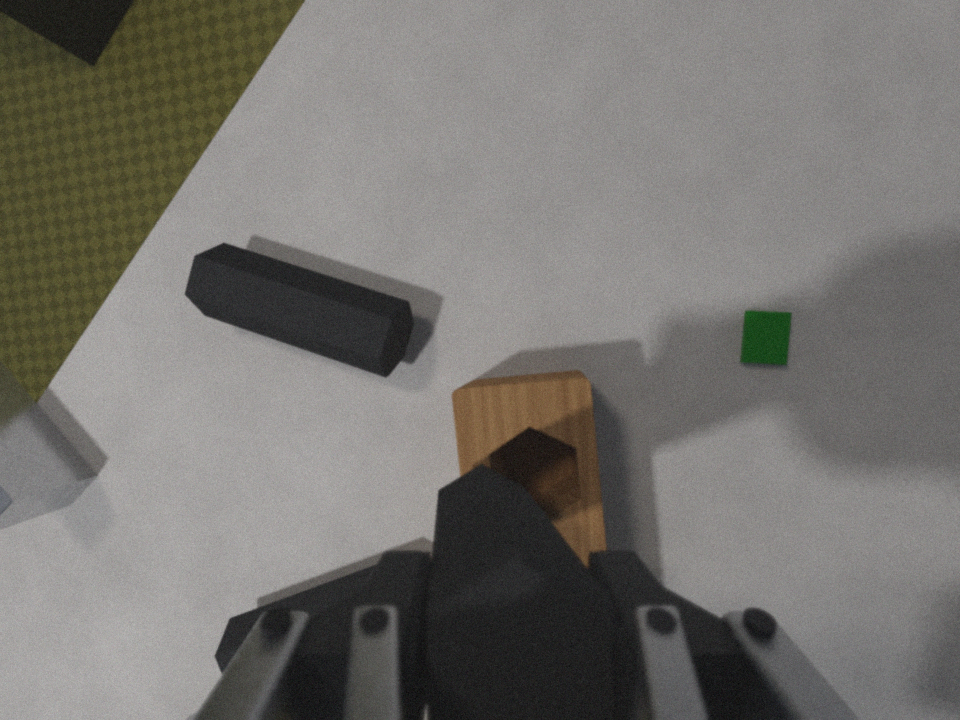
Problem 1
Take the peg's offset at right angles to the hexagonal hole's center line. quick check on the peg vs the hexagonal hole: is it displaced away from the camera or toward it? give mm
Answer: away from the camera, 14 mm

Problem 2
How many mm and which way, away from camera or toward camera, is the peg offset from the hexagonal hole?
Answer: 14 mm away from the camera.

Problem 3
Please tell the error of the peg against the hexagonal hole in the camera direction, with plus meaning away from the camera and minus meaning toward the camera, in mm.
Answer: +14 mm

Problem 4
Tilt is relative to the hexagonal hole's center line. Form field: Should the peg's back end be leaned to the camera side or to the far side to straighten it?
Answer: The back end should be leaned 9° to the far side.

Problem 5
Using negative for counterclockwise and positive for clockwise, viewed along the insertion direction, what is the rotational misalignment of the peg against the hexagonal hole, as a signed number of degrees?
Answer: +5°

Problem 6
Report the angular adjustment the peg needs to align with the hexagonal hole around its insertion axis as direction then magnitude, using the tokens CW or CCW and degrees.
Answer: CCW 5

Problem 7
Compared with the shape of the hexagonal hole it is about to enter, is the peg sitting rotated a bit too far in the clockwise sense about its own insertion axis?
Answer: Yes

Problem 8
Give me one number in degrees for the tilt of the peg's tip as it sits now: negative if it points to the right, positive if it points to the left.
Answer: +10°

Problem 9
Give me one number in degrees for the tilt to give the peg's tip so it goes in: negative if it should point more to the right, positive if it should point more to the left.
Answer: -10°

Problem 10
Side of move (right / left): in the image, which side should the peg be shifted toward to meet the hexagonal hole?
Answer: Right

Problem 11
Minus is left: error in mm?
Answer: -14 mm

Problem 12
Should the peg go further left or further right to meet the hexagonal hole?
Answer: right
